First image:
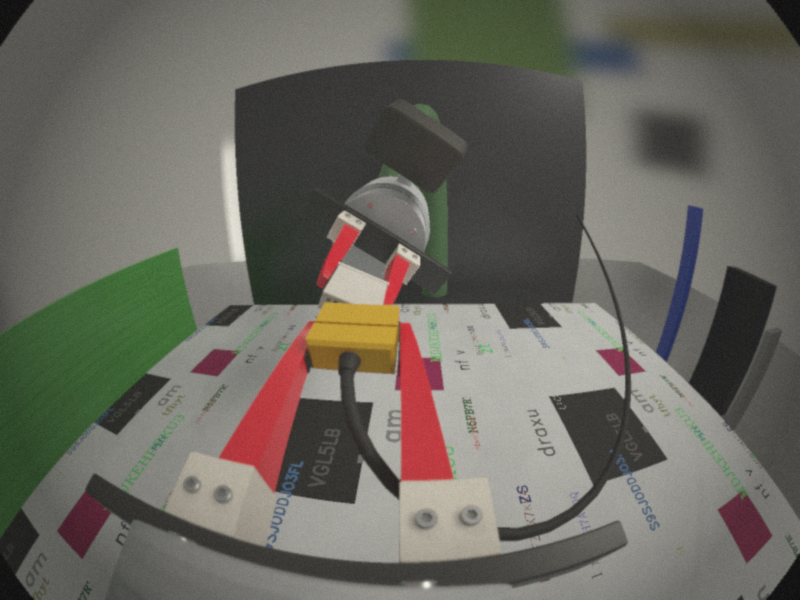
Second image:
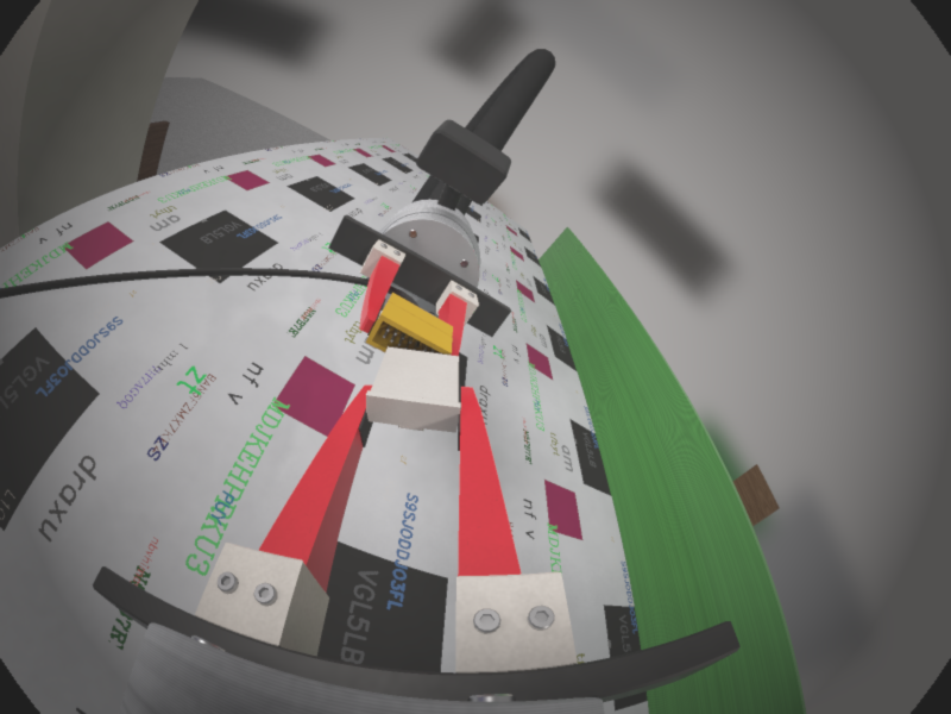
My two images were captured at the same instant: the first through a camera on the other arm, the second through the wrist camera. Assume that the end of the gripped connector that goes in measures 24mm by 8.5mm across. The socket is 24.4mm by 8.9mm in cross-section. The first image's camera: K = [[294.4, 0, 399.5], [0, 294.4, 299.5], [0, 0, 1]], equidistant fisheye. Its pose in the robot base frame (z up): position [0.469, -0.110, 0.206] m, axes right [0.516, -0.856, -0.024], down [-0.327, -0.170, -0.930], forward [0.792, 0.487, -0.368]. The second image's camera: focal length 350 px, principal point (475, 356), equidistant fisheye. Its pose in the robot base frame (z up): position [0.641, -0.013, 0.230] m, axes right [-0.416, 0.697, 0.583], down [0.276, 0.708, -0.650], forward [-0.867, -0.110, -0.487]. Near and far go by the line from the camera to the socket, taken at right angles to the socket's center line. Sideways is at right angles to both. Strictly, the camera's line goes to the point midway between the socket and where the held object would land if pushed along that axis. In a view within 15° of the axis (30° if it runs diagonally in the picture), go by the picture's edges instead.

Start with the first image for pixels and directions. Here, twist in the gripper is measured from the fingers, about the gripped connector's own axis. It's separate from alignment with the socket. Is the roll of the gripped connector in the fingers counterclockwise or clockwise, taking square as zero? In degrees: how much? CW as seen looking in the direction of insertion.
clockwise, 8°
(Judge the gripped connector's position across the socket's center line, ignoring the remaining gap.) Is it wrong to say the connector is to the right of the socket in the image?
Yes
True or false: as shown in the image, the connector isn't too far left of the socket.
False
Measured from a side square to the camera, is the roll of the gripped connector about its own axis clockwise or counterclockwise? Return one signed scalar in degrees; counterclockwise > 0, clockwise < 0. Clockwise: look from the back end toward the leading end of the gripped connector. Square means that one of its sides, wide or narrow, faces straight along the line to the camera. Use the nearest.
1
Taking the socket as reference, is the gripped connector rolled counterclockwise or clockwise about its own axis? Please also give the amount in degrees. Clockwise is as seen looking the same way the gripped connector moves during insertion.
counterclockwise, 24°
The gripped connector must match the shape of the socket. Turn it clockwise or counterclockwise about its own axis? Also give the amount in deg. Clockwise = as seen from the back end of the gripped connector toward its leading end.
clockwise, 24°
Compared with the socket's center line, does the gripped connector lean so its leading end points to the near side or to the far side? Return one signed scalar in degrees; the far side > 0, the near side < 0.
0
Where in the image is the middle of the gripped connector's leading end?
(348, 311)
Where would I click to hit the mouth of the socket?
(362, 318)
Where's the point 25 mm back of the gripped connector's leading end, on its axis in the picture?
(359, 283)
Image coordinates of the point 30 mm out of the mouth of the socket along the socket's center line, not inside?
(372, 283)
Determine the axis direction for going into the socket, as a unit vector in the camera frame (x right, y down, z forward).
[-0.05, 0.49, -0.87]
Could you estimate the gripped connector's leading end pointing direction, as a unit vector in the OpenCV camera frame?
[-0.05, 0.49, -0.87]
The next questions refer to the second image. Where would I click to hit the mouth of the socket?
(407, 347)
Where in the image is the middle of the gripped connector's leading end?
(421, 362)
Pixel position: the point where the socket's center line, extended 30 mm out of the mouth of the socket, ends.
(393, 398)
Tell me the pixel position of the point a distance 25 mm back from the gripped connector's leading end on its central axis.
(413, 406)
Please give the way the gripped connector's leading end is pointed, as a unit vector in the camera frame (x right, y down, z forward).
[-0.03, -0.48, 0.88]
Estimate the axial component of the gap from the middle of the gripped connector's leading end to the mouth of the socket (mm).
4.3 mm
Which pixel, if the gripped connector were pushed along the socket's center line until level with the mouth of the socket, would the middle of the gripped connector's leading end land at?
(423, 356)
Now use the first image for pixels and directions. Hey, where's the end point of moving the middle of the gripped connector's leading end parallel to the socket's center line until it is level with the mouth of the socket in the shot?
(346, 317)
